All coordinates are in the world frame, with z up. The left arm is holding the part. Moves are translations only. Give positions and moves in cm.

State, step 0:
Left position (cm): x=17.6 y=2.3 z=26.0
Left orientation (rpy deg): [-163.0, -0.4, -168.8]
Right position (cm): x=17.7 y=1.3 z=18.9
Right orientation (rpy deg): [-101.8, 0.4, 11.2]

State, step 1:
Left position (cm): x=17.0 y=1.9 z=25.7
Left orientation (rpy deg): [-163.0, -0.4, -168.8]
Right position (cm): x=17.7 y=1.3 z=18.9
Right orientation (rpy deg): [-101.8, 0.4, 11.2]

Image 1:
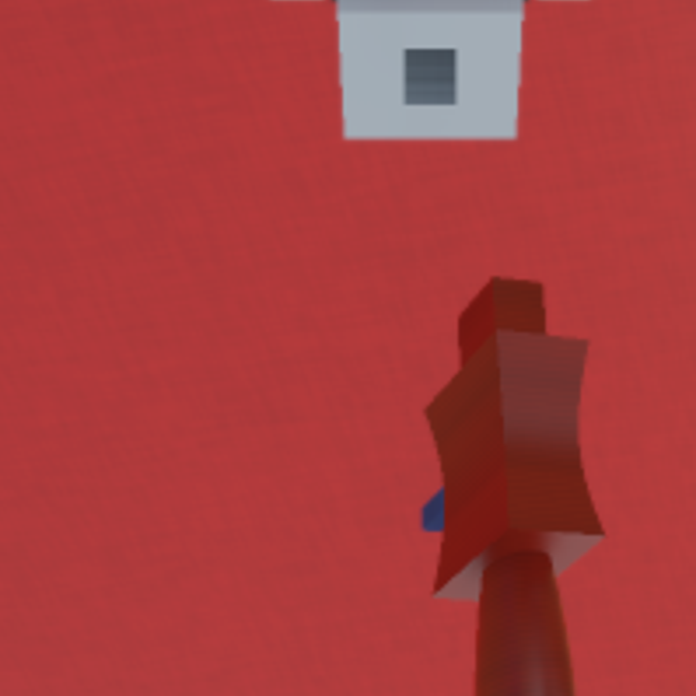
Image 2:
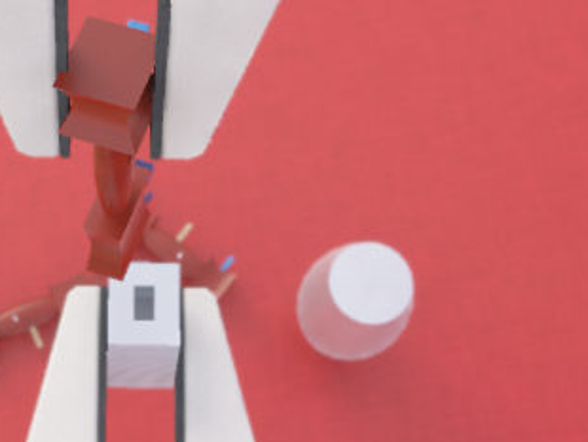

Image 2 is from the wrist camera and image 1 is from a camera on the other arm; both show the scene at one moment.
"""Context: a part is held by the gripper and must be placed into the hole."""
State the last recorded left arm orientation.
[-163.0, -0.4, -168.8]
